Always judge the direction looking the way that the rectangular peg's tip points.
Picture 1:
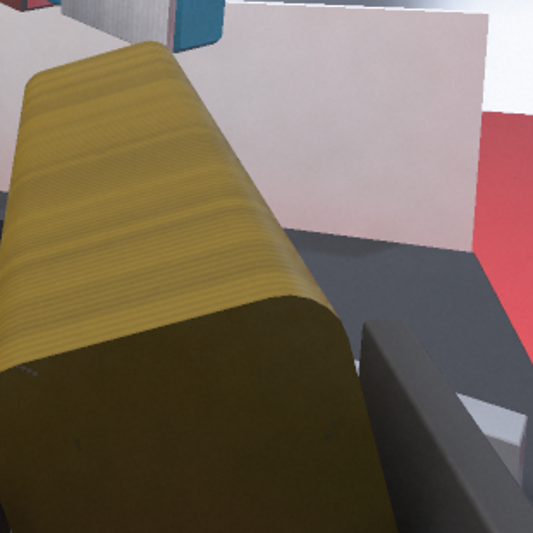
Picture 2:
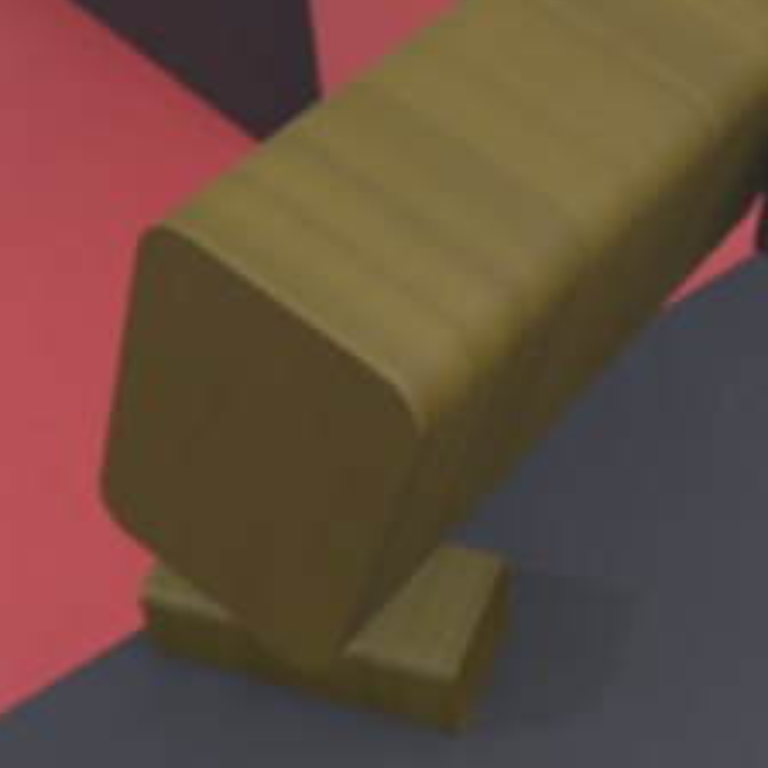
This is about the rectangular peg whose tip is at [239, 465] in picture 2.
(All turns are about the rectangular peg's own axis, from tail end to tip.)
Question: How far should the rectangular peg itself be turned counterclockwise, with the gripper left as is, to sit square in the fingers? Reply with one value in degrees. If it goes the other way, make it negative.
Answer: -16

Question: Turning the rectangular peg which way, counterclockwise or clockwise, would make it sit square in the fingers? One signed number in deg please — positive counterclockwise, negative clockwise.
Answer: -16

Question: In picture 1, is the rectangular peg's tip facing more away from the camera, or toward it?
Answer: Away
